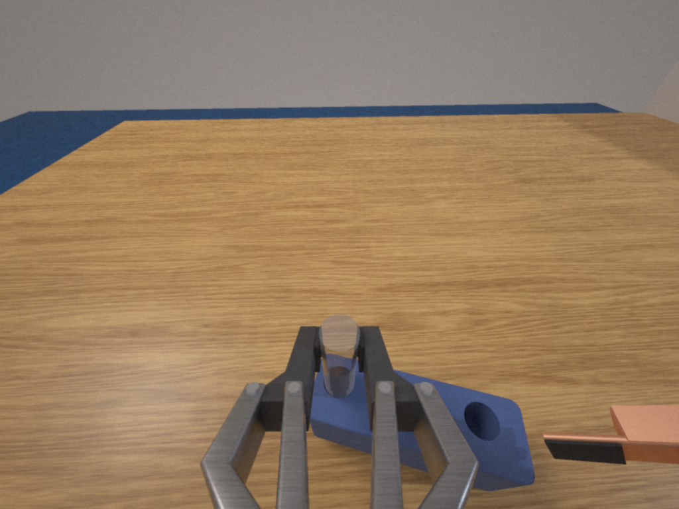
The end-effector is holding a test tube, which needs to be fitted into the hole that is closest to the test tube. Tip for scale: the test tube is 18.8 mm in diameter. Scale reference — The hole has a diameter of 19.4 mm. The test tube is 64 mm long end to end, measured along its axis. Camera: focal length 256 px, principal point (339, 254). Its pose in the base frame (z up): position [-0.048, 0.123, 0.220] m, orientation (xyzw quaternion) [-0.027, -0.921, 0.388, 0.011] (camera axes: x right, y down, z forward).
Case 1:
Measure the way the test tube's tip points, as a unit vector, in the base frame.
[0.00, 0.00, -1.00]
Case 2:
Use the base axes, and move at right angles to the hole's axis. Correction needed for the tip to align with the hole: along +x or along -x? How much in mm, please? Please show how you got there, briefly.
Move right ≈ -0.5 mm, along [-1.00, 0.05, 0.00]
Move to the far side ≈ 0.7 mm, along [-0.05, -1.00, 0.00]
x: -0.5 × -1.0 + 0.7 × -0.05 = 0.5 mm
So: +x, 0.5 mm
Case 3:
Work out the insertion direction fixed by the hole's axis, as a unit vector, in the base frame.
[0.00, 0.00, -1.00]
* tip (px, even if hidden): (339, 382)
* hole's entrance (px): (338, 381)
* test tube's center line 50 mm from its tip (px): (339, 345)
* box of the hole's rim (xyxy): [323, 366, 353, 397]
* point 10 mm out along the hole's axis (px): (338, 375)
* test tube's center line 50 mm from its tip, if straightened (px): (339, 345)
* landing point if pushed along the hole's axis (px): (339, 382)
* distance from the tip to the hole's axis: 0.8 mm
